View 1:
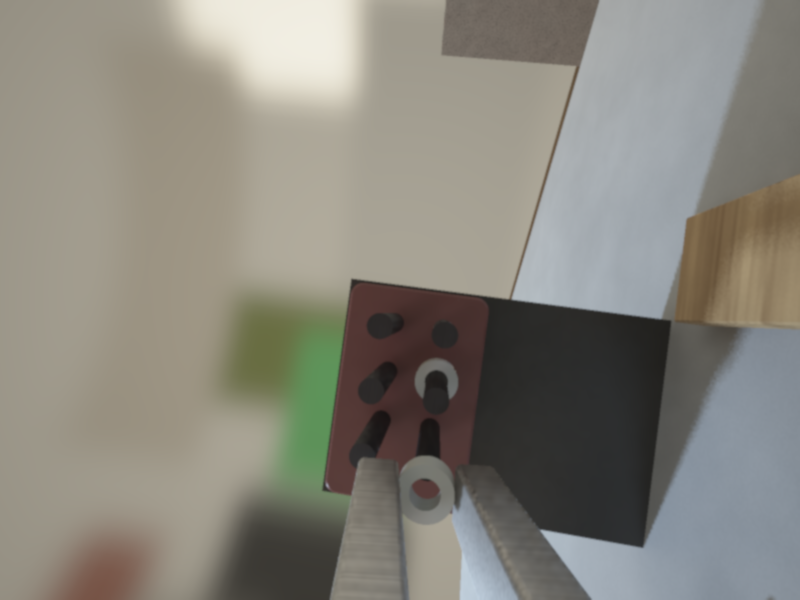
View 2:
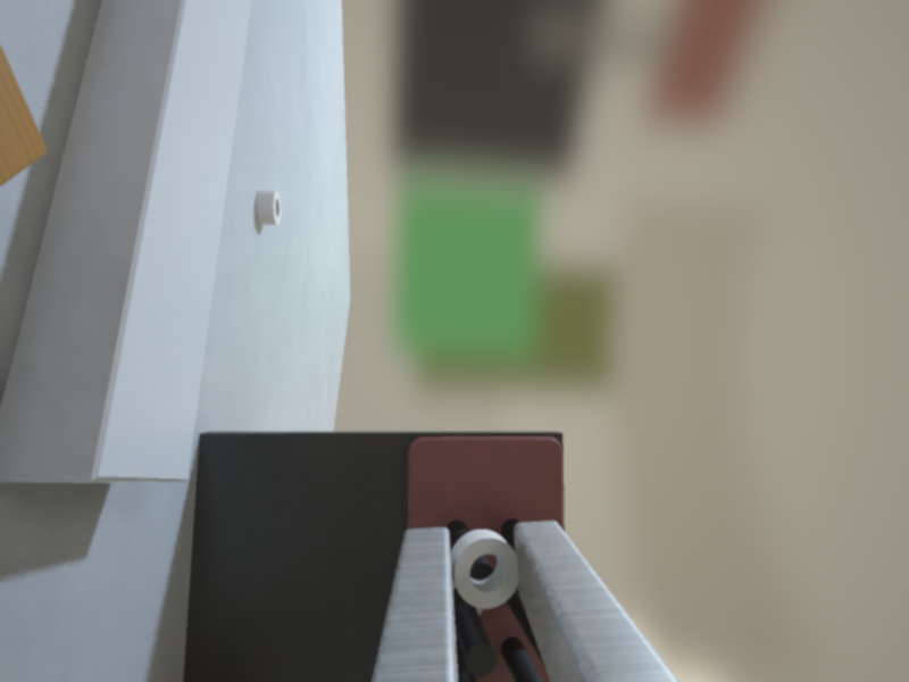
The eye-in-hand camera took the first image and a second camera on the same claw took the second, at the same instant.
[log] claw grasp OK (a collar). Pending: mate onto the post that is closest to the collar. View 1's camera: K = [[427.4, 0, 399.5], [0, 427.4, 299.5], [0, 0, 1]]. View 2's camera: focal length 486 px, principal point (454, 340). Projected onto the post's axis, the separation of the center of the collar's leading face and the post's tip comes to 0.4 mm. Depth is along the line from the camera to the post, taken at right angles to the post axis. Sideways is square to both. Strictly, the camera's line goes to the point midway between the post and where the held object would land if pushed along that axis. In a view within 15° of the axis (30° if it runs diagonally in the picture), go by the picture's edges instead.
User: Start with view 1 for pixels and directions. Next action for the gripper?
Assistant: Tilt the collar's tail end 2 deg to the right, pivoting on its leading end. Shift the collar 4.2 mm toward the viewer. Then slide it straight on.
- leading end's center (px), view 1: (426, 483)
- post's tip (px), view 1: (427, 467)
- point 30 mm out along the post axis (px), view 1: (423, 520)
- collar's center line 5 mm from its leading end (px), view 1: (425, 491)
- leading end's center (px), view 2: (480, 561)
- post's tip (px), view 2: (481, 579)
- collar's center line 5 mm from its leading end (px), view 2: (485, 569)
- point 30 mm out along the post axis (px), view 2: (514, 642)
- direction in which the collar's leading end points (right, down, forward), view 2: [-0.18, 0.10, 0.98]
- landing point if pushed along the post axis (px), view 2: (479, 561)
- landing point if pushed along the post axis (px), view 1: (426, 482)
